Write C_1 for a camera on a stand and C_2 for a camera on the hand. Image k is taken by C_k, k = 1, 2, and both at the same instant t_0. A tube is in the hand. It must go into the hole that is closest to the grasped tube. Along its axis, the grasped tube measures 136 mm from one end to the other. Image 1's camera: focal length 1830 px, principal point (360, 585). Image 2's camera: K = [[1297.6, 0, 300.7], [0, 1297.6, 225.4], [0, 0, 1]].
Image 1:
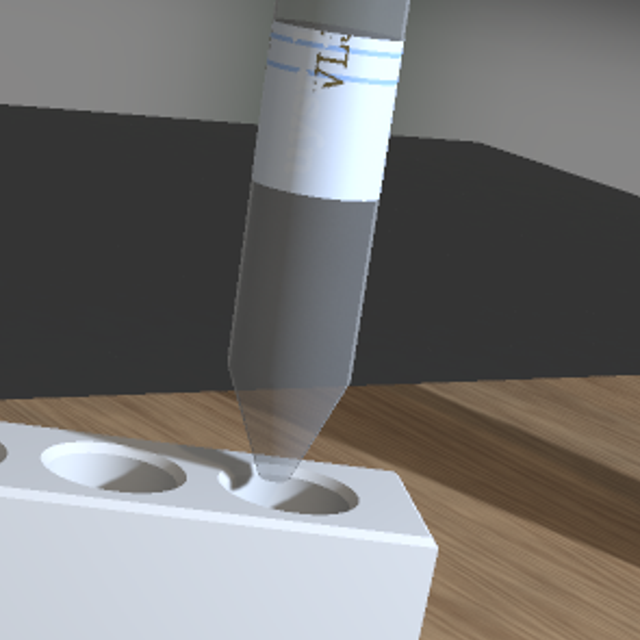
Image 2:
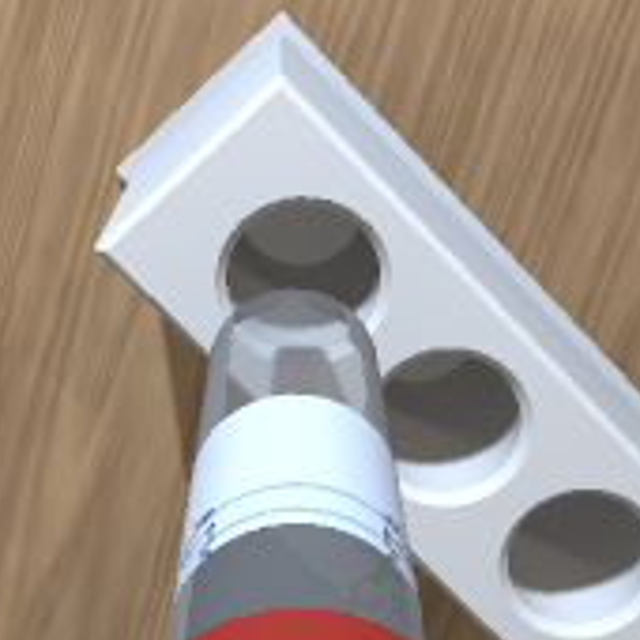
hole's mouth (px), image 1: (288, 488)
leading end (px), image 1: (273, 477)
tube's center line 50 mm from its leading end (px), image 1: (304, 266)
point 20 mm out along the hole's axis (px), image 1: (303, 406)
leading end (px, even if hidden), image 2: (292, 313)
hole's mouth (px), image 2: (303, 282)
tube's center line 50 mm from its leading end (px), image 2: (294, 432)
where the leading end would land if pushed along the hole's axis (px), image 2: (292, 313)
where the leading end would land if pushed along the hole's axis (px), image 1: (273, 478)

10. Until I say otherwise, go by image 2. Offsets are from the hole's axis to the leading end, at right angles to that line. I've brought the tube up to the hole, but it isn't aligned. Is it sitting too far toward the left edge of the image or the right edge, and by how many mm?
The left edge, 2.3 mm

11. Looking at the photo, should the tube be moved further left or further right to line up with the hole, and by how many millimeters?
Further right, 2.3 mm

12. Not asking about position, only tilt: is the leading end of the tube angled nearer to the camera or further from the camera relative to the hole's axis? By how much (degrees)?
nearer, 2 degrees

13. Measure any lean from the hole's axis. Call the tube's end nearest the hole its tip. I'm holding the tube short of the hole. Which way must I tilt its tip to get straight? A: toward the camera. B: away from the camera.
B

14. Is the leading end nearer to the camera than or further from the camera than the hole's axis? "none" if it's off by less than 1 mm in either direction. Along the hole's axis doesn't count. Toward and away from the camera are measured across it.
further

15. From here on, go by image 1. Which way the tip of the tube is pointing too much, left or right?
It points too much to the right.

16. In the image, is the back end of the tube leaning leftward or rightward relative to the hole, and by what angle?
Leftward, 2°
